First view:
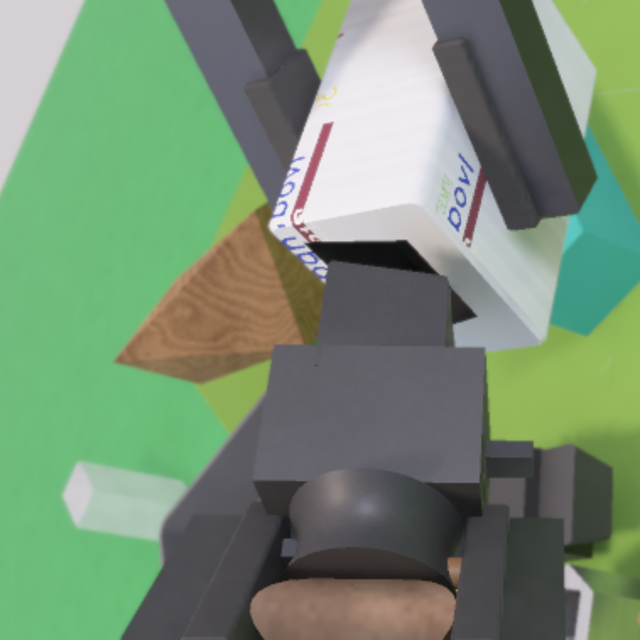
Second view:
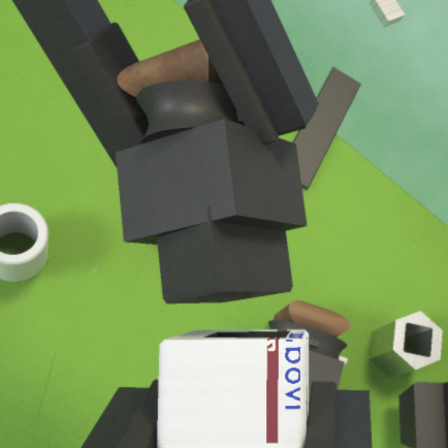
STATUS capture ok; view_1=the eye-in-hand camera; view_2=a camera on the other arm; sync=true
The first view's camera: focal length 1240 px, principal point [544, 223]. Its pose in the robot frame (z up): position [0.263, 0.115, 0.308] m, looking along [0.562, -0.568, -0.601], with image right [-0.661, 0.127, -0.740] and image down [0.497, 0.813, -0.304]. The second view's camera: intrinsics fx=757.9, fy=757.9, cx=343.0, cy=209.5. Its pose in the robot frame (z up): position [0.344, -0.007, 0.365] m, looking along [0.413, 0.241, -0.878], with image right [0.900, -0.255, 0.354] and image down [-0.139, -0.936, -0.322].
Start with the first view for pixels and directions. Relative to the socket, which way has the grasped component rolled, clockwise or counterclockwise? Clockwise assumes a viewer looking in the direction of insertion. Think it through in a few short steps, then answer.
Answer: Across its tip, its midline runs from [343, 311] to [450, 313]
Matched to the socket, that would run from [353, 324] to [442, 299]
So it's rolled about 28° clockwise
So: Clockwise

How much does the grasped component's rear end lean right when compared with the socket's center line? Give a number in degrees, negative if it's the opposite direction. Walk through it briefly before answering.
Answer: Tip at [397, 312]
30 mm back along its center line: [379, 508]
If it were straight, that would be at [344, 505]
The difference has a component of 34.4 px right
At about 7.66 px/mm, that's 34.4 / 7.66 = 4.5 mm
Its rear end leans asin(4.5 / 30) = 9° that way, so its tip points left
So: 9

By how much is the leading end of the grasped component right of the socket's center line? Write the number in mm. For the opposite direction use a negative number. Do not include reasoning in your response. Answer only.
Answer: 0.8

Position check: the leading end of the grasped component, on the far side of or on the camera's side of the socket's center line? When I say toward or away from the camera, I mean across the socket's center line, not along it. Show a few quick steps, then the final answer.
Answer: The first view: tip at [397, 312], socket at [398, 286]
The second view: tip at [226, 297], socket at [249, 334]
Let g be the gap along the axis, d the offset away from the first view's camera, and s the offset to the right in the first view
s ≈ 0.8 mm
In the first view it looks 3.7 mm out along the axis: 0.86 g + 0.51 d = 3.7
In the second view it looks -4.8 mm across the axis (right is positive): 0.72 d - 0.69 s = -4.8
Solving: g = 7.8 mm, d = -5.9 mm
So: Camera's side
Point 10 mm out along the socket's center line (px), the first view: [383, 343]
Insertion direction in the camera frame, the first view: [0.16, -0.80, 0.58]
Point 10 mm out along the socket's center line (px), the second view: [249, 287]
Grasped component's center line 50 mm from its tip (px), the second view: [200, 71]
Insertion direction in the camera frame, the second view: [0.00, 0.99, -0.11]
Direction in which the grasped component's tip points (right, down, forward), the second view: [0.14, 0.97, -0.17]
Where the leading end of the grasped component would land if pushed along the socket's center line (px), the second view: [226, 335]
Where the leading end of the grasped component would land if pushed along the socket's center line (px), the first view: [409, 268]
